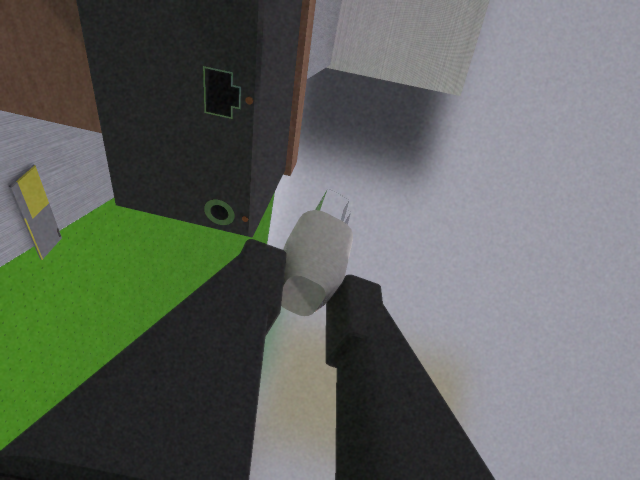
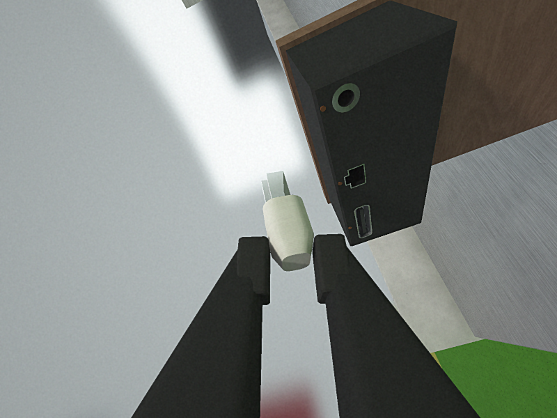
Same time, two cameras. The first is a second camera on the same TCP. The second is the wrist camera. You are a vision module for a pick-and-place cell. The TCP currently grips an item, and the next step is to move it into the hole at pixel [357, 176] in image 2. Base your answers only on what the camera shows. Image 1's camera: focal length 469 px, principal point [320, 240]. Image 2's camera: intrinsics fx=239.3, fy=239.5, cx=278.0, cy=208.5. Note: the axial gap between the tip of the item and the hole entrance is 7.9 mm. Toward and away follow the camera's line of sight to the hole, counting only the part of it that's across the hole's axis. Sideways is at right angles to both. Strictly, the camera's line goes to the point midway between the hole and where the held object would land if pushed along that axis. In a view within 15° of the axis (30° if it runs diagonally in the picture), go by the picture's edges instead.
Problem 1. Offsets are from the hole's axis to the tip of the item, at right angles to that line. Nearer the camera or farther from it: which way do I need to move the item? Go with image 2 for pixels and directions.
Farther from it.

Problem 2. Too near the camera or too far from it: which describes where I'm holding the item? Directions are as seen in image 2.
Too near the camera.

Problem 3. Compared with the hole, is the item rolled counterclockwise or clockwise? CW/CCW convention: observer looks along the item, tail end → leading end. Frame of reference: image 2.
clockwise

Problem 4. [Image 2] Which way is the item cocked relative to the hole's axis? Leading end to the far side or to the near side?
near side

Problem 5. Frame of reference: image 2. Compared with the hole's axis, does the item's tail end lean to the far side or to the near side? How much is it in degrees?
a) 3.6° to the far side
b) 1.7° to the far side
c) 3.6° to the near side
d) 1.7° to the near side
a

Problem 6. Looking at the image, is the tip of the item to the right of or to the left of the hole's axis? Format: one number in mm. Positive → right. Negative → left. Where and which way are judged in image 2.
-32.9
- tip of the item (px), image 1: [329, 208]
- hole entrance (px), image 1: [218, 93]
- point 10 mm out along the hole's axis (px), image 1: [203, 109]
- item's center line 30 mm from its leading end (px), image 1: [306, 279]
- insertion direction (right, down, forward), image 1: [0.20, -0.63, 0.75]
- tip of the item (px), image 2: [275, 182]
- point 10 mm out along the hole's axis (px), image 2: [365, 191]
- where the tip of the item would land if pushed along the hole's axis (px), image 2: [272, 170]
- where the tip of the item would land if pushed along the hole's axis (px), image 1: [334, 193]

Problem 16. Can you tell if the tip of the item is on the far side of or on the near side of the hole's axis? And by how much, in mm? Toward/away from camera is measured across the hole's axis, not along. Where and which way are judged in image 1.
far side, 9.2 mm
